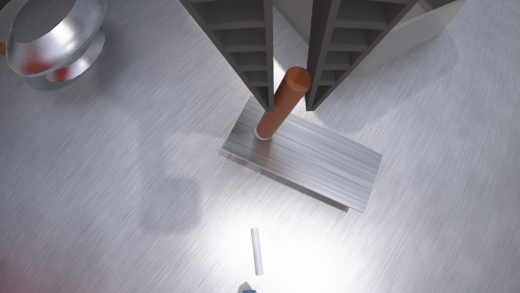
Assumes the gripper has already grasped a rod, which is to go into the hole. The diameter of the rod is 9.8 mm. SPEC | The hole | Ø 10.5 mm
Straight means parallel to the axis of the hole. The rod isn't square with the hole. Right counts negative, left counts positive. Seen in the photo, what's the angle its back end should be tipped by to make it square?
8°

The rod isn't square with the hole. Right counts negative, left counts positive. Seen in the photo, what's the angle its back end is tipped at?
-8°

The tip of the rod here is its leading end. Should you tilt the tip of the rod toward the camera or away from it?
toward
